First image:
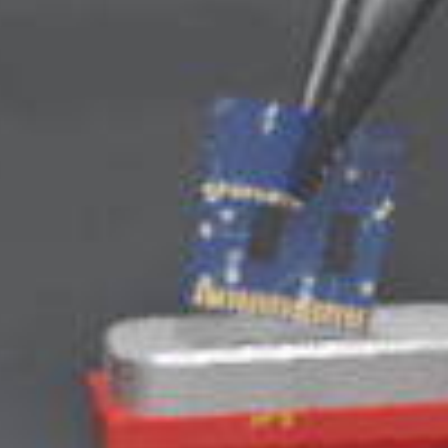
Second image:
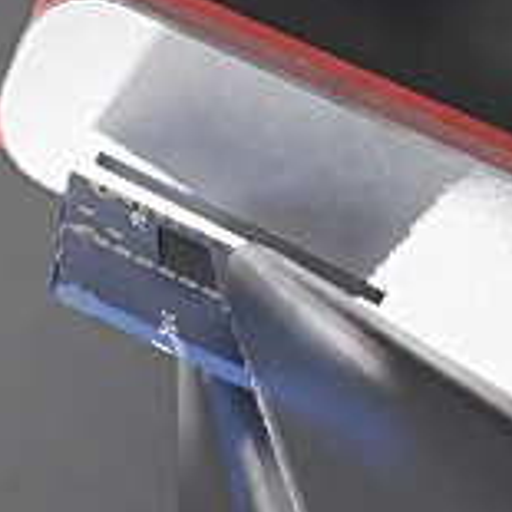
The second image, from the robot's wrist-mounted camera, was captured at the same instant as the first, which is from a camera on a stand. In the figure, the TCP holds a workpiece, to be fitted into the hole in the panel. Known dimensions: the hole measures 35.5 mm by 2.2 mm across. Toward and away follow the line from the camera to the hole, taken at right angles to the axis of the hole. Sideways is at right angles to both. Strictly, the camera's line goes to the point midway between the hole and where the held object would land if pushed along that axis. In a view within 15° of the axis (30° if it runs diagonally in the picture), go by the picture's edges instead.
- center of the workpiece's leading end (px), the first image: (274, 317)
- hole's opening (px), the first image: (283, 340)
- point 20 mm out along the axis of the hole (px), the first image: (283, 235)
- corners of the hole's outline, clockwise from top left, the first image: (187, 344), (377, 333), (379, 337), (188, 347)
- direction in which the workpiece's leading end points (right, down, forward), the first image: [-0.17, 0.98, 0.08]
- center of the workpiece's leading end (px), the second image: (208, 241)
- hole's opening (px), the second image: (234, 226)
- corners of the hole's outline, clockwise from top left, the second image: (99, 148), (388, 292), (379, 308), (92, 164)
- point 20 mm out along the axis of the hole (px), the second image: (208, 286)
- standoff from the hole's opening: 4.9 mm
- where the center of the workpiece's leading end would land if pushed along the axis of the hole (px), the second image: (215, 227)
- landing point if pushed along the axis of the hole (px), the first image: (274, 343)
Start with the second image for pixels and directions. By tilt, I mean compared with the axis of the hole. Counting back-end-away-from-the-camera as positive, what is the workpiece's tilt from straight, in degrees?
-7 degrees
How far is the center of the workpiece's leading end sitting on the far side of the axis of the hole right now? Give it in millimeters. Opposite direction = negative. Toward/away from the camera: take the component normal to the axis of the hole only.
1.3
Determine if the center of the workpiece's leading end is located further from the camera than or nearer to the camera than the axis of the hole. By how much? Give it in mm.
further, 1.3 mm
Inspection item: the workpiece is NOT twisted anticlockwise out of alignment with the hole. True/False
True
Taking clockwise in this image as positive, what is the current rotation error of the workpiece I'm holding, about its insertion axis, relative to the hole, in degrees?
+2°
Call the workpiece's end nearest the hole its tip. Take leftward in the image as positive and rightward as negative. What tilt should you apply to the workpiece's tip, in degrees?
-11°
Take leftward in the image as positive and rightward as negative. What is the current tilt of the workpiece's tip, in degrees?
11°
